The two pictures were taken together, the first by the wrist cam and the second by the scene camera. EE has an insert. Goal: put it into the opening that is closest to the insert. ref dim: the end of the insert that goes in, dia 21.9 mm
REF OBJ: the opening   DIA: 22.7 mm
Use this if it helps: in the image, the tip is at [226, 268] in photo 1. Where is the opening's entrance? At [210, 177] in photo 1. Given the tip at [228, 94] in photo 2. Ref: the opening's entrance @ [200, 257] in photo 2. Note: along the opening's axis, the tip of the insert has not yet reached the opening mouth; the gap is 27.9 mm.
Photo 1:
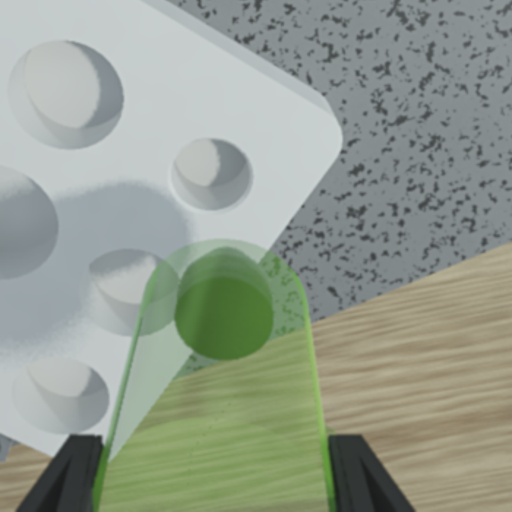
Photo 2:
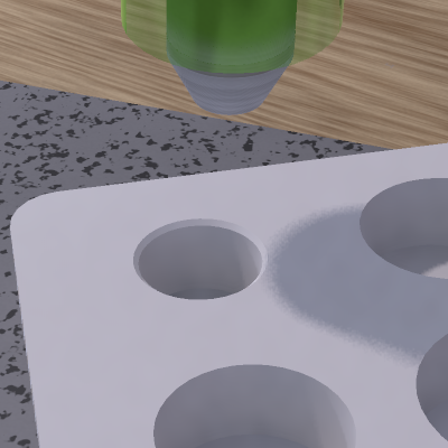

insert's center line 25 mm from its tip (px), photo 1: [222, 338]
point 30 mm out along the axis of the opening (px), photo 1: [209, 233]
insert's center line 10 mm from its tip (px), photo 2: [230, 45]
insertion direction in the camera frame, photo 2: [0.07, 0.79, 0.61]
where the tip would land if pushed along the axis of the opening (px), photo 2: [229, 223]
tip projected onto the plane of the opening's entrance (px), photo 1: [224, 212]
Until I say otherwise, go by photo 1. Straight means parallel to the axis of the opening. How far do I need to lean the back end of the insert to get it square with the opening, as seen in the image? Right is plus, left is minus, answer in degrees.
3°
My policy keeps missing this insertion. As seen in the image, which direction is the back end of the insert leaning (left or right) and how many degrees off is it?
Left, 3 degrees
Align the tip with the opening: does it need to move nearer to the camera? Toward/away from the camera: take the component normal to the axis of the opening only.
yes
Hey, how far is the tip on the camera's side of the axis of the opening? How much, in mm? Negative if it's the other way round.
-11.3
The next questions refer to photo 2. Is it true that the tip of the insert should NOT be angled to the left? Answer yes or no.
yes
